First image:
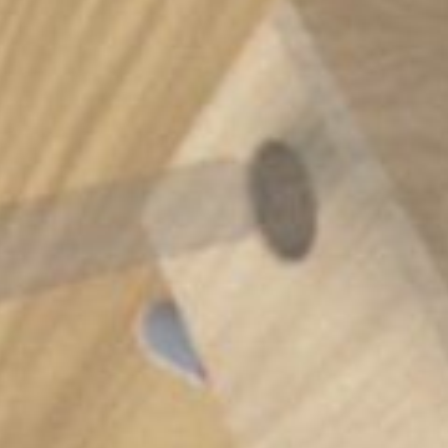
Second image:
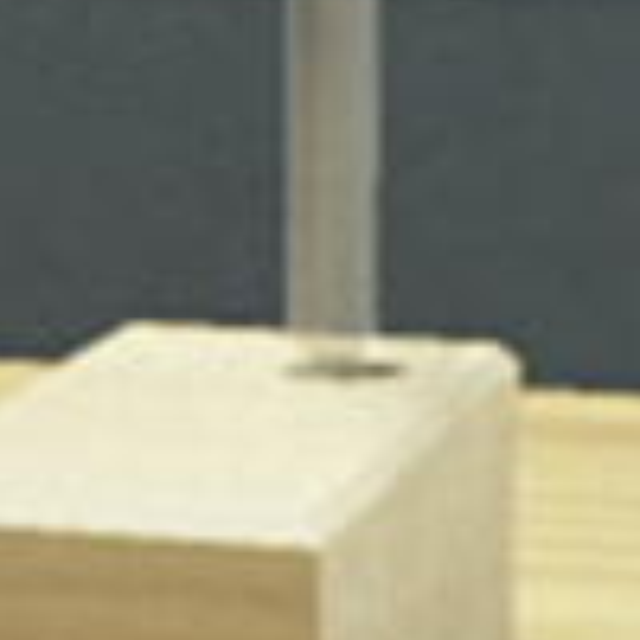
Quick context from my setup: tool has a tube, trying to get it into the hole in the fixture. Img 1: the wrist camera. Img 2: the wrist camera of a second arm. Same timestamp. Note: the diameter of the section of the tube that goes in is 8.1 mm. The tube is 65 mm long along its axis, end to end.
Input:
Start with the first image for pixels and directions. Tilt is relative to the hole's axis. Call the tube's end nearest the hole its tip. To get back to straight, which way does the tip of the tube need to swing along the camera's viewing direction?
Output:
Toward the camera
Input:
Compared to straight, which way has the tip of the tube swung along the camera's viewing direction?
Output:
Away from the camera
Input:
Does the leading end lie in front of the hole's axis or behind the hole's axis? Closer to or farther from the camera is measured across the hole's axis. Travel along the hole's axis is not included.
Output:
behind
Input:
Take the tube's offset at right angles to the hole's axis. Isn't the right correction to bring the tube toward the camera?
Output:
Yes
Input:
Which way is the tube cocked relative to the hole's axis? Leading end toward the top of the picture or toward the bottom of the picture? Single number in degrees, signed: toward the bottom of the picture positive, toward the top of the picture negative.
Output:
-4
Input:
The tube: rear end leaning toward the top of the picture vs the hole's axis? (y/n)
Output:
no
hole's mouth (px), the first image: x=278, y=202
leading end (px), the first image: x=259, y=191
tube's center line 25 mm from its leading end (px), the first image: x=42, y=243
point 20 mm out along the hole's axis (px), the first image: x=94, y=229
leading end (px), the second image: x=330, y=360
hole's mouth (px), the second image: x=342, y=368
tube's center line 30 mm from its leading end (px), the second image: x=333, y=48
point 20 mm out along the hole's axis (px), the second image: x=341, y=156
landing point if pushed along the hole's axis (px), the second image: x=330, y=362
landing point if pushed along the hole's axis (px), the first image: x=261, y=191
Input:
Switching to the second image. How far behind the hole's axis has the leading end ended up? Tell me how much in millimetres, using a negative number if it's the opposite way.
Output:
2.7
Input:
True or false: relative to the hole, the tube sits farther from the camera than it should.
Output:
True
